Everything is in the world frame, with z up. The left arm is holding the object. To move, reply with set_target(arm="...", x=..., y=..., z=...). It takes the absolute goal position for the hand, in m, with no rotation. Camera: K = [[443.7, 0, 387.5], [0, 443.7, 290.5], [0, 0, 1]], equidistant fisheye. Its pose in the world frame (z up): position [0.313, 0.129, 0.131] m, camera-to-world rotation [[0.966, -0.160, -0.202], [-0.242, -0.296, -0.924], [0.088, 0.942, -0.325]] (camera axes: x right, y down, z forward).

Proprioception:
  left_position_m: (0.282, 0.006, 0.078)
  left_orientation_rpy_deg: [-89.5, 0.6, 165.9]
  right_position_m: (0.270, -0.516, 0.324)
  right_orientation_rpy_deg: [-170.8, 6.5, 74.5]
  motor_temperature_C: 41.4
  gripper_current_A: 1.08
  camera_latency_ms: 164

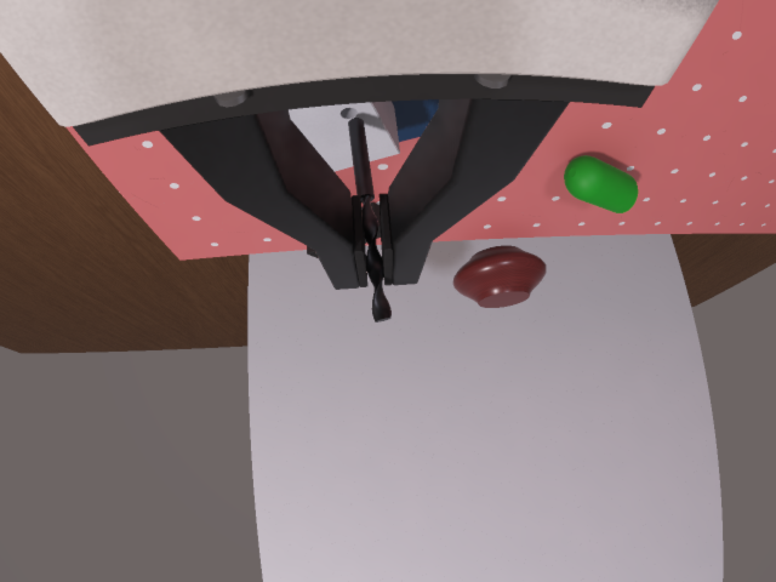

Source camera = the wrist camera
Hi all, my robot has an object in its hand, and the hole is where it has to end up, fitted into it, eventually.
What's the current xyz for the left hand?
(0.282, 0.006, 0.078)
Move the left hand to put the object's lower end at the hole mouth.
set_target(arm="left", x=0.280, y=0.008, z=0.075)
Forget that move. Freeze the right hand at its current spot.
set_target(arm="right", x=0.270, y=-0.516, z=0.324)
